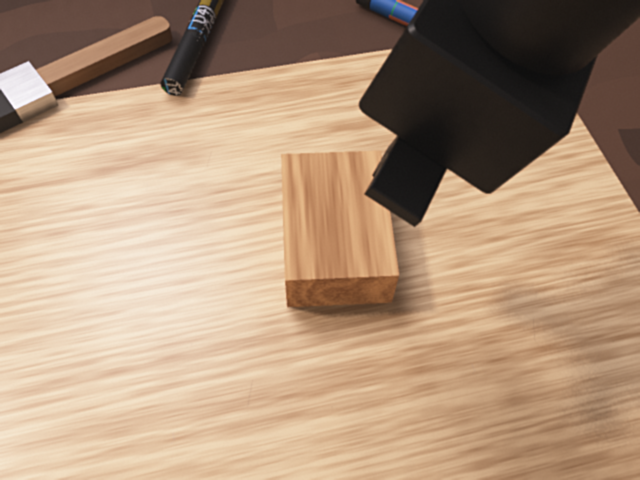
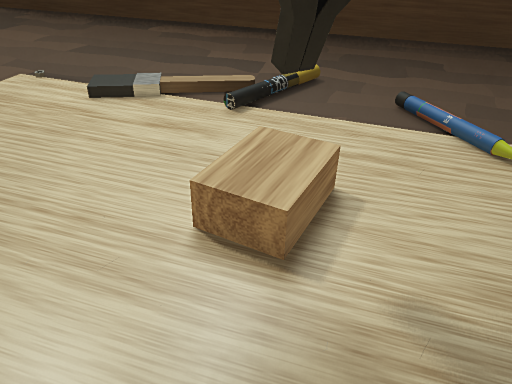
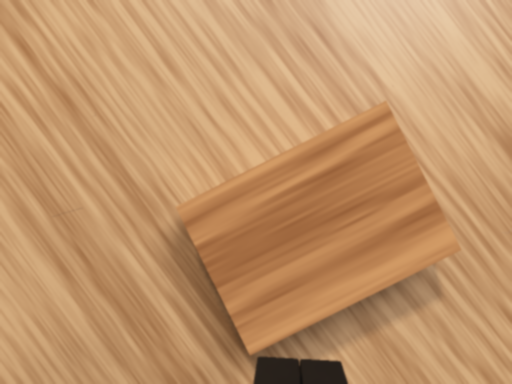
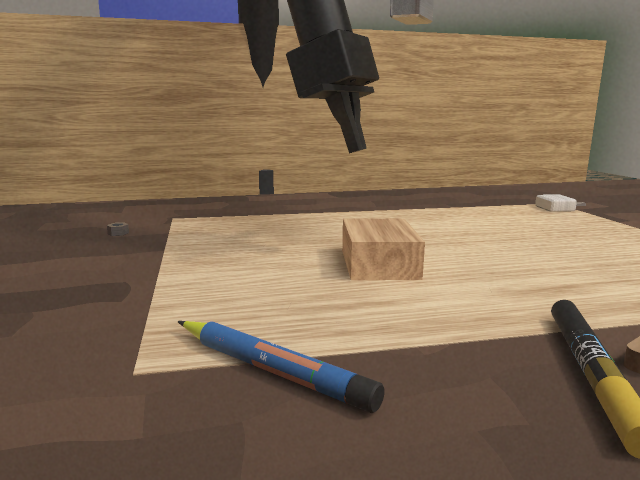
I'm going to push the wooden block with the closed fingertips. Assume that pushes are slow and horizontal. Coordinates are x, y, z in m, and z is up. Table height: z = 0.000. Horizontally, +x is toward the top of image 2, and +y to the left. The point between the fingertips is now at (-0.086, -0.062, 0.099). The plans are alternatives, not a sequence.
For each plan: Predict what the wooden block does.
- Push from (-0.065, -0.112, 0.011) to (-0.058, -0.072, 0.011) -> It slides along with almost no turn.
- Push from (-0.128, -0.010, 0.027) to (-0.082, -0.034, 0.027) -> It slides along with almost no turn.
